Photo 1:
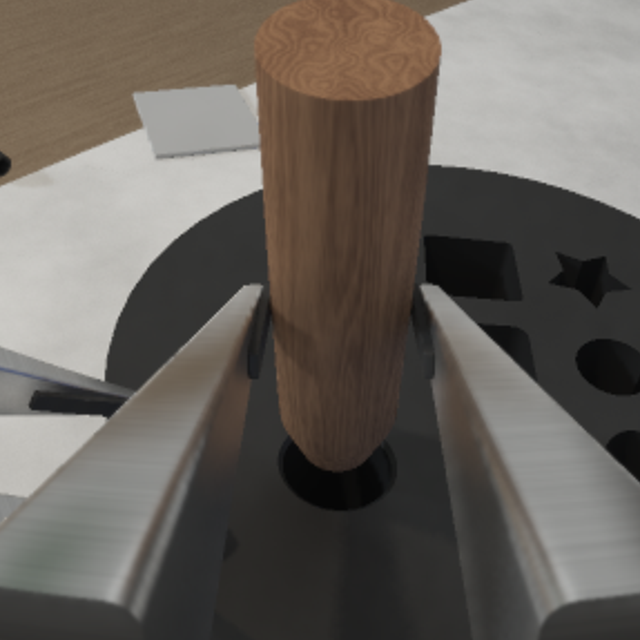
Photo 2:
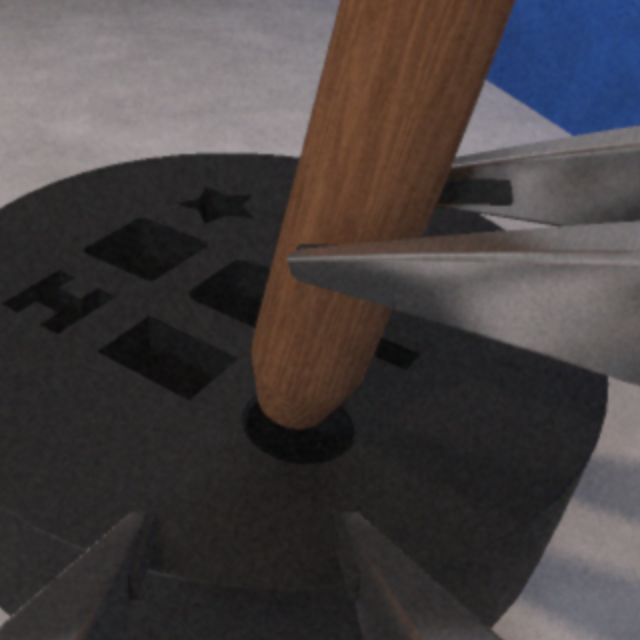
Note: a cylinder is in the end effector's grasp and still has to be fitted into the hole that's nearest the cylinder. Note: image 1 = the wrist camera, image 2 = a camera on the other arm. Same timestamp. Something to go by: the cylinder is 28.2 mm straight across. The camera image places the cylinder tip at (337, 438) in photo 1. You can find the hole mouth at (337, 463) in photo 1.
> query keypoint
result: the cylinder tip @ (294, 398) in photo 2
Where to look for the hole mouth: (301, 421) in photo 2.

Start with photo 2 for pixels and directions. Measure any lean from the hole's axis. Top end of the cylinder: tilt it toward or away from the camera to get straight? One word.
away

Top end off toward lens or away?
toward

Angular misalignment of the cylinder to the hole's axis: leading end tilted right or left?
left

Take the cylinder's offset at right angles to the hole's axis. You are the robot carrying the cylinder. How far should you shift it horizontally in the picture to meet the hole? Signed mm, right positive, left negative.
+3 mm

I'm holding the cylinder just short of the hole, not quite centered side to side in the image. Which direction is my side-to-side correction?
Rightward.
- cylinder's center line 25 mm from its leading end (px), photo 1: (338, 388)
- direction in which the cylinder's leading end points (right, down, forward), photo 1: [-0.02, 0.77, 0.64]
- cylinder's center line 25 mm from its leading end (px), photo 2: (317, 332)
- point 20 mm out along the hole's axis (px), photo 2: (309, 361)
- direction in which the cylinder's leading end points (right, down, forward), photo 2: [-0.17, 0.66, 0.74]
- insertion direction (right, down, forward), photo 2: [-0.06, 0.79, 0.61]
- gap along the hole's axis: 7 mm
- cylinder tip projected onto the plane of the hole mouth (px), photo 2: (291, 419)
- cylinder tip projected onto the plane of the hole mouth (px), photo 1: (334, 456)

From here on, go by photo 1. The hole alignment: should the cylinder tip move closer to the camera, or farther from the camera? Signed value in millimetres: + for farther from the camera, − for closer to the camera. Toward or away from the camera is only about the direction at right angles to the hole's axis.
-2

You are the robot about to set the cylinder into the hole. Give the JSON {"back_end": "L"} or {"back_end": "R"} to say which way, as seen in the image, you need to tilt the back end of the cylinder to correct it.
{"back_end": "R"}

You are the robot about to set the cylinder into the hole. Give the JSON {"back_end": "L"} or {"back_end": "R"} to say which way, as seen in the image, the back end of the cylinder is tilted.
{"back_end": "L"}
